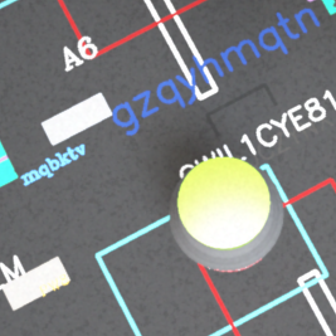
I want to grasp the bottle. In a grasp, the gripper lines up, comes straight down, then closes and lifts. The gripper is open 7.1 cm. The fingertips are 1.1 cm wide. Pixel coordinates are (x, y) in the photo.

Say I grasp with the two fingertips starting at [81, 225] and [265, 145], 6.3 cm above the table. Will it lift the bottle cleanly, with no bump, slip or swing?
No
